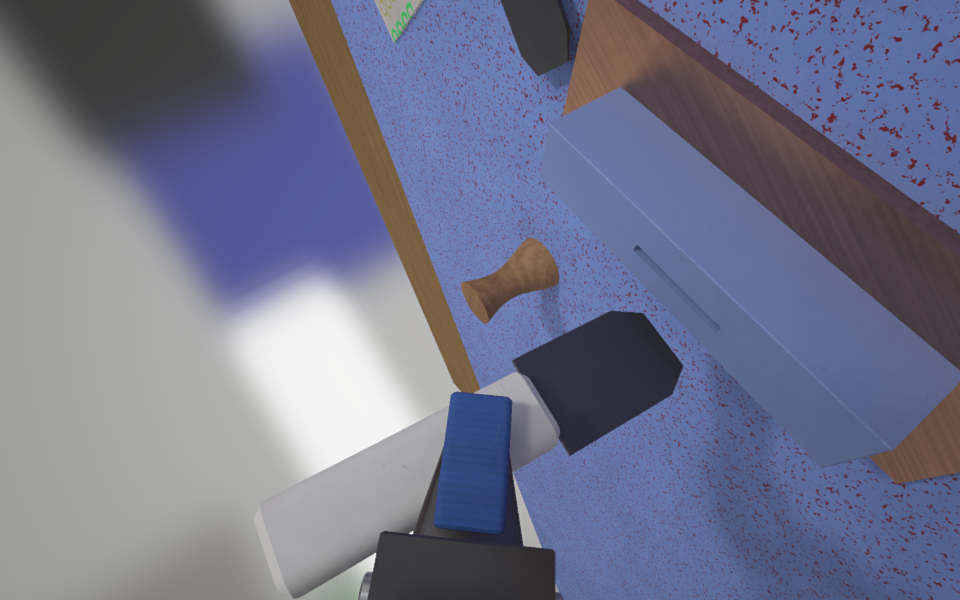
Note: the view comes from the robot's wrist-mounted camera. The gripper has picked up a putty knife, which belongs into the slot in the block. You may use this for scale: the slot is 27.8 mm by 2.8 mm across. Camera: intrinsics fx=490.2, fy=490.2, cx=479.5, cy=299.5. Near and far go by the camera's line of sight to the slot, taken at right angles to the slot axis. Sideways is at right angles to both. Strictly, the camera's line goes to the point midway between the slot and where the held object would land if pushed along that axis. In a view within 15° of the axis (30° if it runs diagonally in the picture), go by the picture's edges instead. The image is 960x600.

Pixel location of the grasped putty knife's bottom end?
[662, 339]

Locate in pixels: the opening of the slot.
[674, 287]

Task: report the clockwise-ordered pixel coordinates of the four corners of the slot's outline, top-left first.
[636, 244], [721, 328], [715, 333], [633, 250]

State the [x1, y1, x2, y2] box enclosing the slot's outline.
[633, 244, 721, 333]

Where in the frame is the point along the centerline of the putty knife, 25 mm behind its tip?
[587, 380]

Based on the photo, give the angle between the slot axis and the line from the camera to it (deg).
54

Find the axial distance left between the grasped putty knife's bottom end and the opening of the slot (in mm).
1.9

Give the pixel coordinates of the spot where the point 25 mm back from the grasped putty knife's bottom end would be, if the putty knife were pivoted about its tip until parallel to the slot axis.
[591, 390]

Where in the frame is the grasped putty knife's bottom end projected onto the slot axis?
[669, 291]

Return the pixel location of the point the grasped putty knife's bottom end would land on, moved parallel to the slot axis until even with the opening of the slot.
[667, 335]

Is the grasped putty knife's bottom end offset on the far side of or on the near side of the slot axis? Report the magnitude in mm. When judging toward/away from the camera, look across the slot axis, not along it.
16.0 mm to the far side

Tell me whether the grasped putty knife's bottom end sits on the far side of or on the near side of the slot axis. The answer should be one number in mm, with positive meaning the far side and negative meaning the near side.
16.0

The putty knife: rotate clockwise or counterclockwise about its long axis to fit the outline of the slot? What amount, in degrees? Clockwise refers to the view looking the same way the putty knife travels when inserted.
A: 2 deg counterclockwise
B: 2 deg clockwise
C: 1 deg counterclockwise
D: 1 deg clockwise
A

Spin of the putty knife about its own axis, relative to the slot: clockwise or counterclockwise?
clockwise

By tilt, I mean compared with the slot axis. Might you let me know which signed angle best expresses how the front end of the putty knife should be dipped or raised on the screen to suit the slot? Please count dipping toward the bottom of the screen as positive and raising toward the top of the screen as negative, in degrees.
-6°

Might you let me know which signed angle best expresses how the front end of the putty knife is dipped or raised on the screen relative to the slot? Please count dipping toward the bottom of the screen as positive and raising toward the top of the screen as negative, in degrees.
+6°

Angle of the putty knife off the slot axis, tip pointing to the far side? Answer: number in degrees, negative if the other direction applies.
3

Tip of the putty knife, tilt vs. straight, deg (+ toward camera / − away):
-3°

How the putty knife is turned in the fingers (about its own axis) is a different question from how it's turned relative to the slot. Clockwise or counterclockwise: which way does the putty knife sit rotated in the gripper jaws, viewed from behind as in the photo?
Clockwise

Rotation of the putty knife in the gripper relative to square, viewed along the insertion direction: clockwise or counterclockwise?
Clockwise

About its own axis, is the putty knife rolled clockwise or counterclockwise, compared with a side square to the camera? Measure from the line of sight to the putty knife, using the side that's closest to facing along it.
counterclockwise
